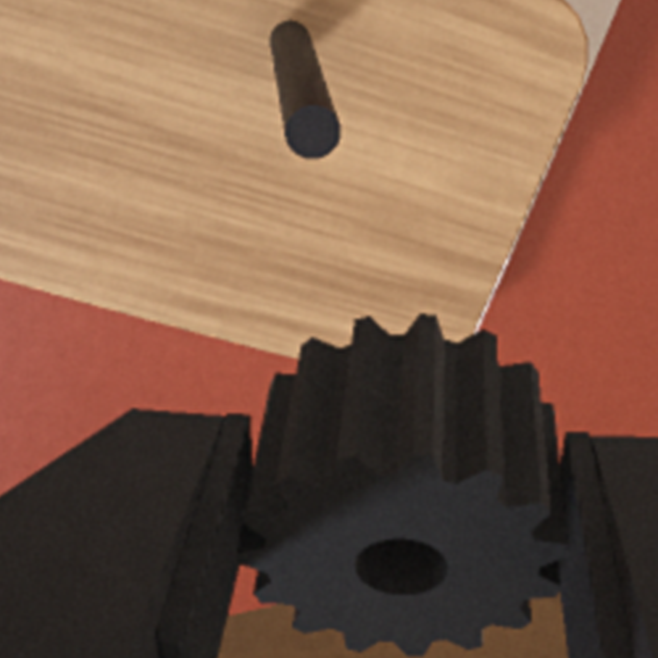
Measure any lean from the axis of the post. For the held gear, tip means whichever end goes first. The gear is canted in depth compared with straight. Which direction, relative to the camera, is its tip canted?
Toward the camera

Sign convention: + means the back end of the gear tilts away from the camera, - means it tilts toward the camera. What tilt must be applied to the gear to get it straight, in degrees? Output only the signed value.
-8

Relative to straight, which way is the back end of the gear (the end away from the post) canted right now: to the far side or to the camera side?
Far side

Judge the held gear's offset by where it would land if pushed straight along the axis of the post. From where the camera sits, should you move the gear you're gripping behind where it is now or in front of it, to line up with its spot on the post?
In front

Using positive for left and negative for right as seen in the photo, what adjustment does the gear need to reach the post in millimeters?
+1.4 mm

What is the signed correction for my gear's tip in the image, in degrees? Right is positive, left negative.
-13°

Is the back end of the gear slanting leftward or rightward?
It slants leftward.

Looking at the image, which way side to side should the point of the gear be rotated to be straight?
Left
